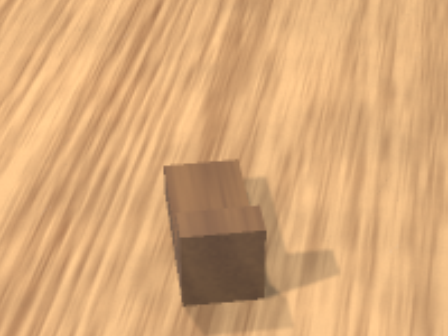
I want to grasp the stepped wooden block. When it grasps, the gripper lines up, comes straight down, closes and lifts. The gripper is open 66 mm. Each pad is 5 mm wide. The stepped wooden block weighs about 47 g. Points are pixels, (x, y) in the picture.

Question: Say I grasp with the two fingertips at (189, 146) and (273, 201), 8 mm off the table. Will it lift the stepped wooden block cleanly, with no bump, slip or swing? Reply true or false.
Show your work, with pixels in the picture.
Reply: Way in: clear.
The fingers overlap it by 10 mm from their tips.
They only catch its edge, so the first finger pushes it aside.
Answer: false
